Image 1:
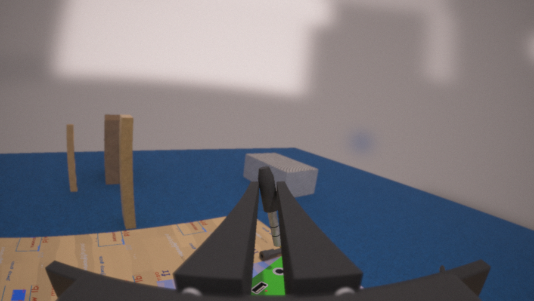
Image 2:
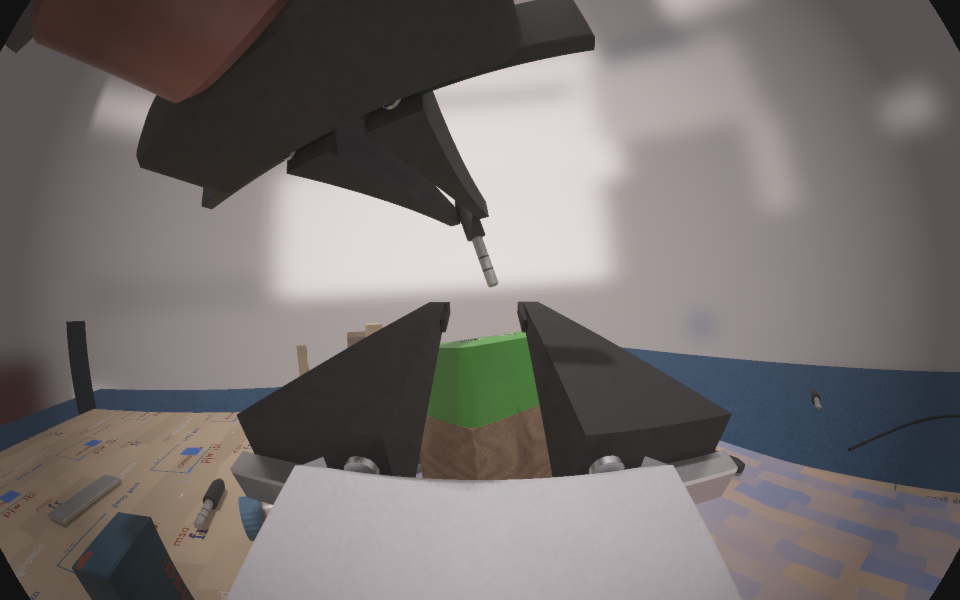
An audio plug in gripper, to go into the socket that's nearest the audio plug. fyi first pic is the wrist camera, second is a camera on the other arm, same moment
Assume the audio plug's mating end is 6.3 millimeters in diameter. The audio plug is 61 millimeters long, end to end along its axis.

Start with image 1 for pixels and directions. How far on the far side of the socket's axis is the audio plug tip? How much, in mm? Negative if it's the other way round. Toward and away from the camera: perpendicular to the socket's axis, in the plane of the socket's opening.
-4.3

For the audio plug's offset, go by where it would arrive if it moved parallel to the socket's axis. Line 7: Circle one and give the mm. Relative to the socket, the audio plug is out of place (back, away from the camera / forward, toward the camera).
Forward, toward the camera, 4.3 mm

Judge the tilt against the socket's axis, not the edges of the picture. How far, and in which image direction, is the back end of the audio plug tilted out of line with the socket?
13.5° to the left
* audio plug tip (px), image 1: [277, 245]
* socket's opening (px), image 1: [279, 271]
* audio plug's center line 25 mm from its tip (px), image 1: [272, 215]
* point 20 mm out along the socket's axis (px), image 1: [281, 251]
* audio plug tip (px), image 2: [493, 286]
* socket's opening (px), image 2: [507, 334]
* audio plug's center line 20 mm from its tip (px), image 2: [482, 253]
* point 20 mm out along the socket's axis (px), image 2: [503, 299]
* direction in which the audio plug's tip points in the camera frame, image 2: [0.32, 0.94, -0.12]
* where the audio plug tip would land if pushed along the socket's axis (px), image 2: [499, 335]
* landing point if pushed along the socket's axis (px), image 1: [274, 274]
